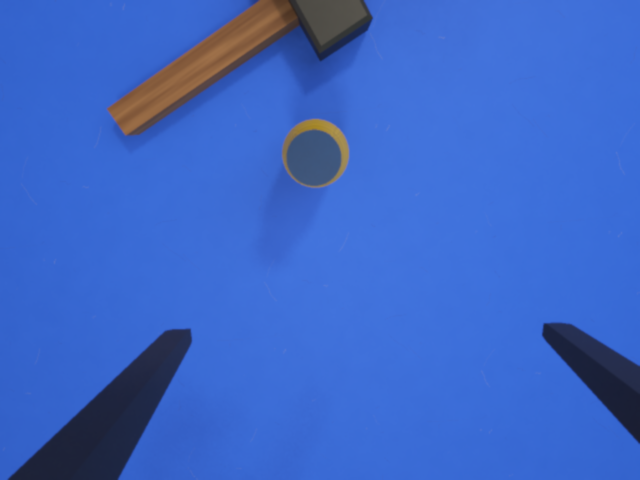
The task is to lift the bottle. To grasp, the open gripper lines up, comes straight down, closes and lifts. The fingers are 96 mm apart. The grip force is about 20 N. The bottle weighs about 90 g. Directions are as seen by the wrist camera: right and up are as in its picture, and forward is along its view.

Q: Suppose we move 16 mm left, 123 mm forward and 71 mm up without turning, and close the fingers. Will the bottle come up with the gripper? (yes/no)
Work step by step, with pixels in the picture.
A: Open fingertips: (230, 162) and (396, 158)
Their height above the table: 88 mm
Way in: clear.
The fingers overlap it by 30 mm from their tips.
Width at the pads: 34 mm
Once gripped, the pads press on it about 20° from head-on.
Weight: about 90 g
Center of mass: (316, 151), 4 mm horizontally from the middle of where it's gripped
The pads can hold that.
Answer: yes
